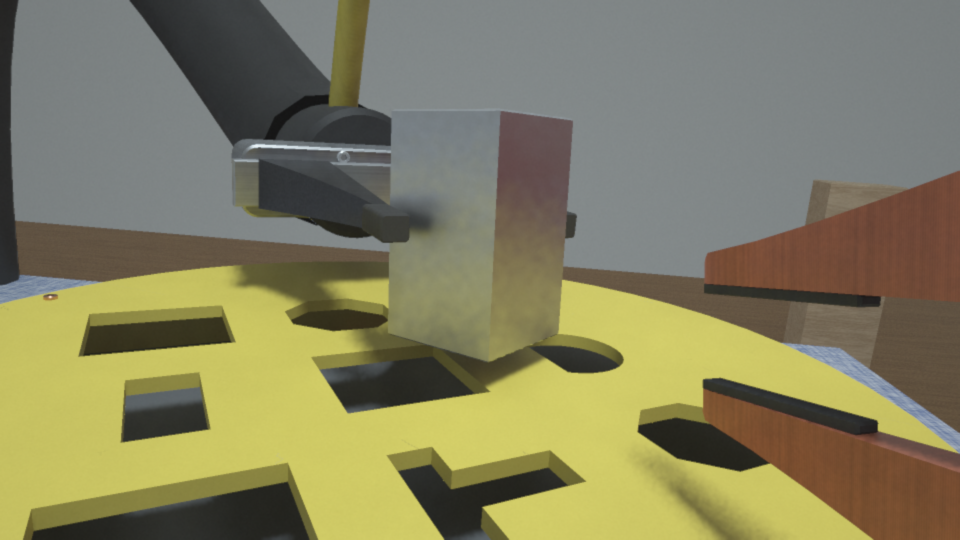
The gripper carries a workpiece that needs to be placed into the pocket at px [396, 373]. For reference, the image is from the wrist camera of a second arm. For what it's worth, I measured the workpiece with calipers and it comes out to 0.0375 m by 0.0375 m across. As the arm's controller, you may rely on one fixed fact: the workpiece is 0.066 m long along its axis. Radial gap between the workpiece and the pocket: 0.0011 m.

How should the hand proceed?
Swing the workpiece's back end 2° closer to the camera, pivoting on its leading end. Roll it 26° clockwise, as seen from its back end. Shift the workpiece 22.4 mm left and 14.9 mm closer to the camera. Then guide it straight in.

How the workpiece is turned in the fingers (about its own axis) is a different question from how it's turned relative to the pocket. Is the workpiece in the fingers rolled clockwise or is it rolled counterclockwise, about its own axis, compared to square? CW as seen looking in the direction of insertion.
Counterclockwise
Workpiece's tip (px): (474, 334)
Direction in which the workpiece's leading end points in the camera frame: [-0.04, 0.98, 0.19]
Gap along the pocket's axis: 7.7 mm
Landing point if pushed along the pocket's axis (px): (473, 358)
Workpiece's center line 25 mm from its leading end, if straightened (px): (480, 255)
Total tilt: 3°
